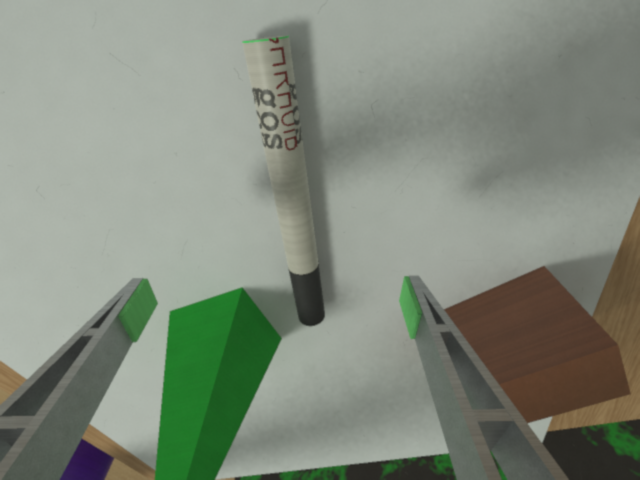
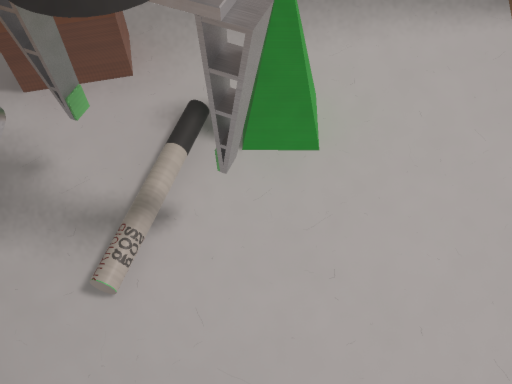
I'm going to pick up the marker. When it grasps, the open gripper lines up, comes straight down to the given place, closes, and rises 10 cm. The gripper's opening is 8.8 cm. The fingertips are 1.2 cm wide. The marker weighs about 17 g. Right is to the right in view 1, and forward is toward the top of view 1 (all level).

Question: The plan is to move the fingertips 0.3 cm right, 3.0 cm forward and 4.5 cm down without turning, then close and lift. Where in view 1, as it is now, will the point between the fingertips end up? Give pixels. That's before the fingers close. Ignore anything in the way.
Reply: [289, 160]

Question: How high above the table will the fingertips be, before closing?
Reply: 0.9 cm

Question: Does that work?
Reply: Yes.
